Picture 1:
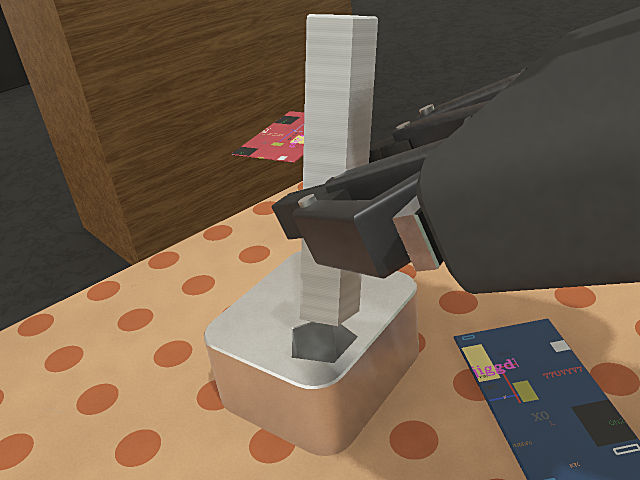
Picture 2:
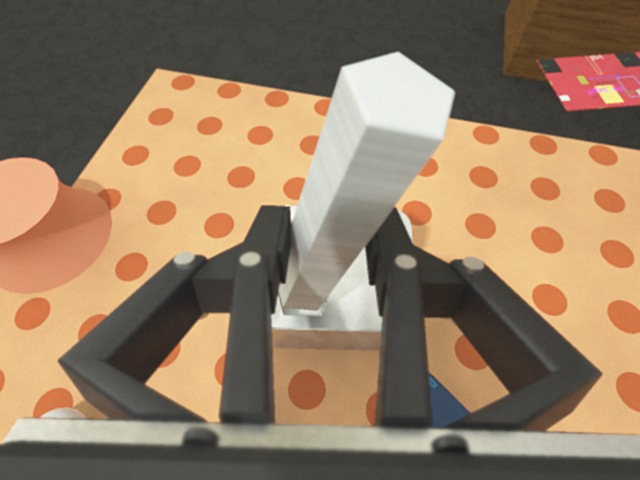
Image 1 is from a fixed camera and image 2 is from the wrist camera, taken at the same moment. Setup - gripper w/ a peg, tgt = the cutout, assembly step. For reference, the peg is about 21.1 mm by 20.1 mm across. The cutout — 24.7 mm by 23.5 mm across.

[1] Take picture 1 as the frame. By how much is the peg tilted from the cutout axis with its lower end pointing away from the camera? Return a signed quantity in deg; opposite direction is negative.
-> -10

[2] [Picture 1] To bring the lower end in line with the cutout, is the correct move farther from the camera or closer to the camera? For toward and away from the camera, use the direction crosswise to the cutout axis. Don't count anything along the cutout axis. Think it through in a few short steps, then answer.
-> Picture 1: lower end at [326, 311], cutout at [321, 339]
Picture 2: lower end at [301, 287], cutout at [303, 290]
Let g be the gap along the axis, d the offset away from picture 1's camera, and s the offset to the right in picture 1
s ≈ 3.1 mm
In picture 1 it looks 8.9 mm out along the axis: 0.76 g + 0.65 d - 0.01 s = 8.9
In picture 2 it looks -0.7 mm across the axis (right is positive): 0.86 d + 0.51 s = -0.7
Solving: g = 14.0 mm, d = -2.7 mm
So: Farther

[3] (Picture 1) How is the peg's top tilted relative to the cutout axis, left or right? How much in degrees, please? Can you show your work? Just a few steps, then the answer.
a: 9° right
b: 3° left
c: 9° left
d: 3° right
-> Lower end at [326, 311]
50 mm back along its center line: [332, 167]
If it were straight, that would be at [308, 179]
The difference has a component of 26.4 px right
At about 3.32 px/mm, that's 26.4 / 3.32 = 8.0 mm
Its top leans asin(8.0 / 50) = 9° that way, so its lower end points left
So: a
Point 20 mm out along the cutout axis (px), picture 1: [314, 294]
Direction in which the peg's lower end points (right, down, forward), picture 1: [-0.03, 0.93, 0.37]
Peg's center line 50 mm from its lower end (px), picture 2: [335, 221]
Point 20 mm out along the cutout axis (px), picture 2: [301, 271]
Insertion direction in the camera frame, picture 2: [0.01, 0.49, 0.87]
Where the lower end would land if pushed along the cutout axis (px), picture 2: [303, 299]
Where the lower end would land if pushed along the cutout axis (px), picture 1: [330, 343]
